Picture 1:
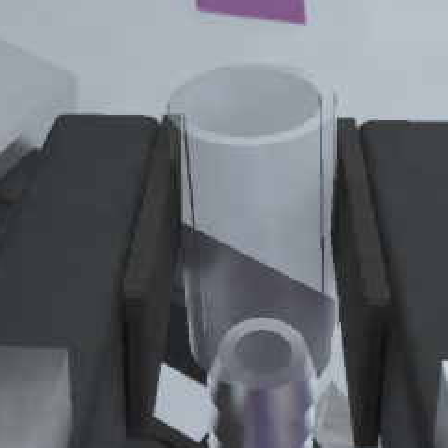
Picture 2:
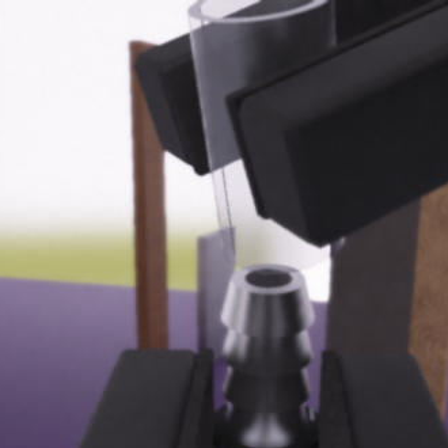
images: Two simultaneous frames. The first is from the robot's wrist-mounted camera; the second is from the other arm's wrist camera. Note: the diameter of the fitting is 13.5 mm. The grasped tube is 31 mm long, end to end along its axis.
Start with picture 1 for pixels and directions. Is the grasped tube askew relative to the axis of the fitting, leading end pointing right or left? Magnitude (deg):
Right, 4°

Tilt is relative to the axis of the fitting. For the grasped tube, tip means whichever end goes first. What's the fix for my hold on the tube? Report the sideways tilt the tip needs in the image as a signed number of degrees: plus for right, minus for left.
-4°

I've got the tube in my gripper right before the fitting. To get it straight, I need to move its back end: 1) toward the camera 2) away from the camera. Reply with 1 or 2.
1

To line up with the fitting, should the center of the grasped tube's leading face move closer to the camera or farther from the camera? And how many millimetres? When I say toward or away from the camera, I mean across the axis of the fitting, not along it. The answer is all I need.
Farther, 2.1 mm

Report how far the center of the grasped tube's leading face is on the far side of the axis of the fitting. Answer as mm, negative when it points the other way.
-2.1

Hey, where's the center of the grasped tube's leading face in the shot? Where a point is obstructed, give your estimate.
(263, 339)

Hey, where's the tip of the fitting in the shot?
(263, 351)

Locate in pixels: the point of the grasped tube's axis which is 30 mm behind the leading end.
(252, 111)

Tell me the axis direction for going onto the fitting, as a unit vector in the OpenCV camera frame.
[0.02, 0.75, 0.66]

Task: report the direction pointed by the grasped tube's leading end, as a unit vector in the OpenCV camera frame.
[0.07, 0.85, 0.53]

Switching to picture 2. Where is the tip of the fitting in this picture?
(268, 278)

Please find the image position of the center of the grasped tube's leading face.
(282, 243)

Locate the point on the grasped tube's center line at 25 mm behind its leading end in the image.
(264, 55)

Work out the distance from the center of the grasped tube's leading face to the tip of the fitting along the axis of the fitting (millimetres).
4.9 mm

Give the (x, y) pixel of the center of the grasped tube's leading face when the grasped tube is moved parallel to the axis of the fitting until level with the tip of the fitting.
(281, 275)

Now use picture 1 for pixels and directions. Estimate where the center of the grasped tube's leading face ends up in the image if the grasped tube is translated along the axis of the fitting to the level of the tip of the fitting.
(262, 366)
